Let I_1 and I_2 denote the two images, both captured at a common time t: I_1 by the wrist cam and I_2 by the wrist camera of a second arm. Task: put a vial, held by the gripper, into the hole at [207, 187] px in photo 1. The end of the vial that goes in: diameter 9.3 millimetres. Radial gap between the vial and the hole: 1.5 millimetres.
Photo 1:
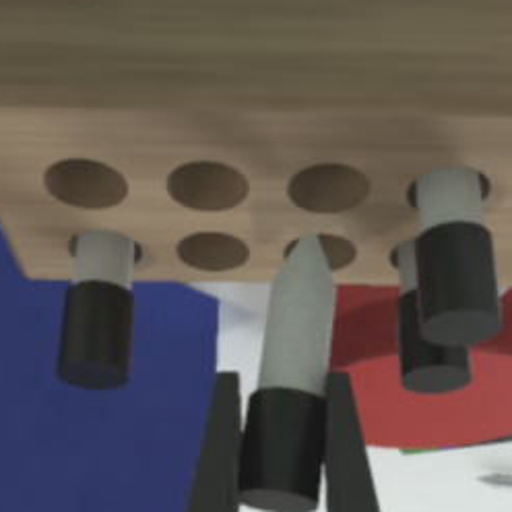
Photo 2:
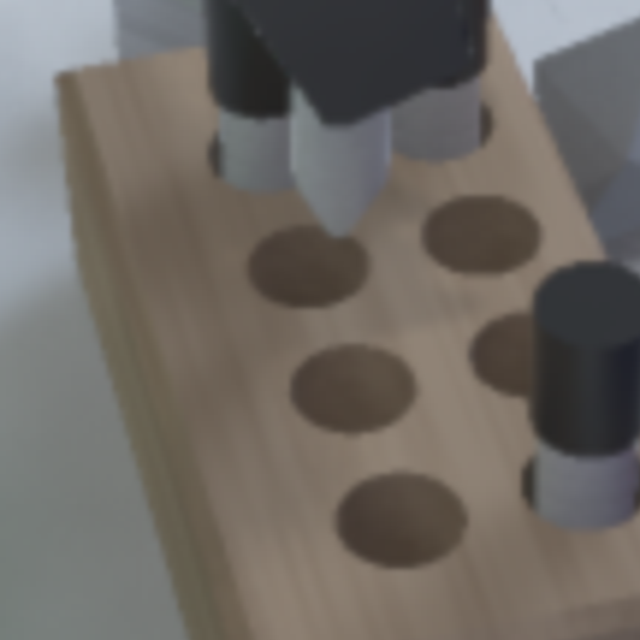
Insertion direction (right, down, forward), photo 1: [0.00, -0.91, 0.41]
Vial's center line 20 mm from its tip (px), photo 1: (294, 359)

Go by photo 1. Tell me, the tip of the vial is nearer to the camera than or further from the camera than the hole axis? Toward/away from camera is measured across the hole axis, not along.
Further

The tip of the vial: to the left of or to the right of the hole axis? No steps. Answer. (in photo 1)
Right

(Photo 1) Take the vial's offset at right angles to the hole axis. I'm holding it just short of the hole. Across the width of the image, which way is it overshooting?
To the right.
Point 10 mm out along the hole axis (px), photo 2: (351, 311)
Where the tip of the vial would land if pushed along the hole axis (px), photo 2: (340, 279)
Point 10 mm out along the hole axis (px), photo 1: (205, 245)
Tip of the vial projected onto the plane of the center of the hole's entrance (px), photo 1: (309, 199)
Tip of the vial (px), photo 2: (338, 228)
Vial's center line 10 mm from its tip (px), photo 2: (340, 157)
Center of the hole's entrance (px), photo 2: (353, 388)
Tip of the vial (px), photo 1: (310, 237)
